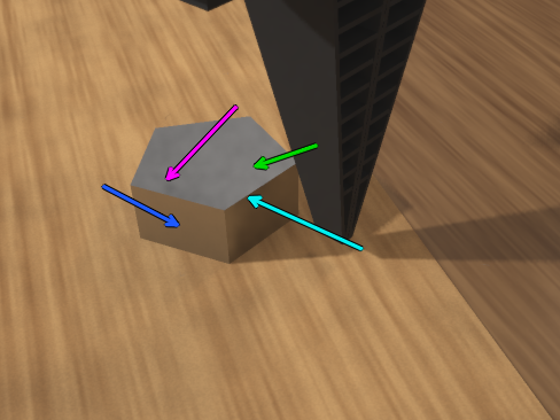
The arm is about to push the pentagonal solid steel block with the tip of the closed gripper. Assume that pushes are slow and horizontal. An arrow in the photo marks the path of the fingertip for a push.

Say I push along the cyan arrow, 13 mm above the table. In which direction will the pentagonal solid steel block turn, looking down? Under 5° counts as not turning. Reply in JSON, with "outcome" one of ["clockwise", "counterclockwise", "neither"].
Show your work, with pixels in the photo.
The push goes from (361, 248) to (250, 198).
In the photo, it goes mostly left.
The center of mass is at (214, 185).
The push's line passes through the center of mass.
Pushing left, through the center of mass, slides it with almost no turn.
Answer: {"outcome": "neither"}
